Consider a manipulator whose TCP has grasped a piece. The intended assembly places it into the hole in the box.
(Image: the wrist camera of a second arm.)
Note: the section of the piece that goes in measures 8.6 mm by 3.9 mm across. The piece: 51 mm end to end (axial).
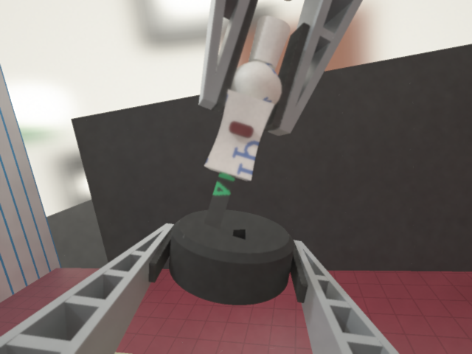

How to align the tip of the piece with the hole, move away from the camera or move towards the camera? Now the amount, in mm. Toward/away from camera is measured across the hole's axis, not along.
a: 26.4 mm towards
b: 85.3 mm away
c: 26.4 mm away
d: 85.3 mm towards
c
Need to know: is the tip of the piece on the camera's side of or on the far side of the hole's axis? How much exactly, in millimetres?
camera's side, 26.4 mm
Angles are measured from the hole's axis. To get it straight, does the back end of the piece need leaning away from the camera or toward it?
Toward the camera
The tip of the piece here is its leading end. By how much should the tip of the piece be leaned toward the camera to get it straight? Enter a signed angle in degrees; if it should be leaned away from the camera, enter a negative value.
-11.2°
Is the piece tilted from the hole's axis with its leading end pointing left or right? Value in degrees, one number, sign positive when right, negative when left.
-10.1
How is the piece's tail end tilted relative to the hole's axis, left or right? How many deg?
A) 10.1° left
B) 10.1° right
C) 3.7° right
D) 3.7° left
B
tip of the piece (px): (212, 223)
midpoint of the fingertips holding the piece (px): (244, 119)
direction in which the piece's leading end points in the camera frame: [-0.30, 0.95, -0.03]
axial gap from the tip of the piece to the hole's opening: 12.4 mm
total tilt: 15.1°
